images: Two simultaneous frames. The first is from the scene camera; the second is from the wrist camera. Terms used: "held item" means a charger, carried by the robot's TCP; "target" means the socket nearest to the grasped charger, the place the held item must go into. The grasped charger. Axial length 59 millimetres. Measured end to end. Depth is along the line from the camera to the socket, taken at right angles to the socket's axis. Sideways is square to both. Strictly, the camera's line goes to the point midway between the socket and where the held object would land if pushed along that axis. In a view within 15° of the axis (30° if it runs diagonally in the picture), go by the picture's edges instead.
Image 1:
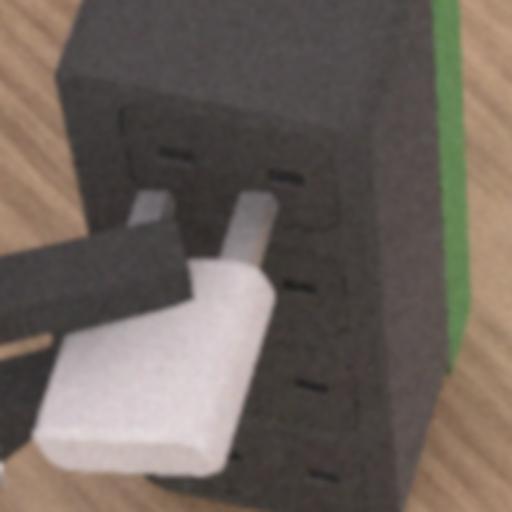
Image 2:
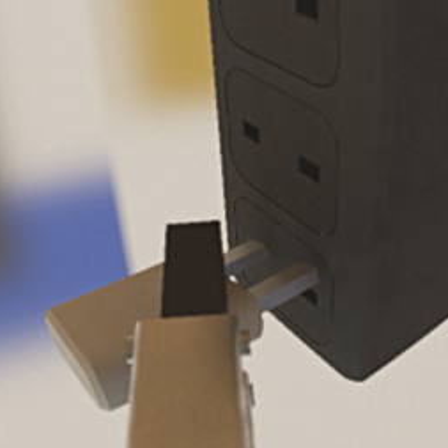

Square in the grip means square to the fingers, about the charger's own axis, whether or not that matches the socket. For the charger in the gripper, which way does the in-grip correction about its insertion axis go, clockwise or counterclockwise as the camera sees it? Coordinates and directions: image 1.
clockwise
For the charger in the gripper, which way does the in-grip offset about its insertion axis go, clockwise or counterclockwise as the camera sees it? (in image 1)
counterclockwise
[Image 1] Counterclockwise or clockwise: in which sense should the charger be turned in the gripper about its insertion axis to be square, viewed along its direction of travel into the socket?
Clockwise
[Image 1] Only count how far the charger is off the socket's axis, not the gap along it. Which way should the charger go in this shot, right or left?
It should go right.
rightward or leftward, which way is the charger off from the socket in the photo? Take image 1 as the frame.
leftward
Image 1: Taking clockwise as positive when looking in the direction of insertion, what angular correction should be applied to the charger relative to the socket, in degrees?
18°
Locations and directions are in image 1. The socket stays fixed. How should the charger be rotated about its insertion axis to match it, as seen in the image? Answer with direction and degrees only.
clockwise 18 degrees
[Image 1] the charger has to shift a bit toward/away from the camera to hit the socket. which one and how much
toward, 10 mm
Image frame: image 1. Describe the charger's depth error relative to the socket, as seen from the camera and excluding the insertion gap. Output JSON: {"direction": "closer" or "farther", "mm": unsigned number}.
{"direction": "farther", "mm": 10}
